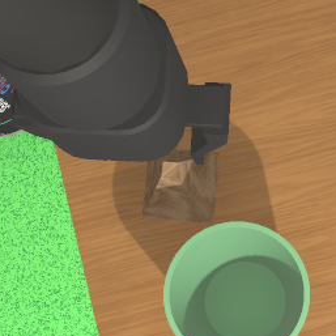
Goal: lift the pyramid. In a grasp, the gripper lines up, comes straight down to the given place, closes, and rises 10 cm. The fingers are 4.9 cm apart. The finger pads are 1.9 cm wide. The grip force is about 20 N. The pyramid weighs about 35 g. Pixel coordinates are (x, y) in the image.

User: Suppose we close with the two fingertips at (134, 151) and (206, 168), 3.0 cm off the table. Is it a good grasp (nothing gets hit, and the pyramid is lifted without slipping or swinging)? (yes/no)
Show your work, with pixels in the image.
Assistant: Way in: clear.
The fingers overlap it by 3.1 cm from their tips.
Width at the pads: 3.0 cm
Once gripped, the pads press on it about 20° from head-on.
Weight: about 35 g
Center of mass: (177, 180), 0.8 cm horizontally from the middle of where it's gripped
The pads can hold that.
Answer: yes
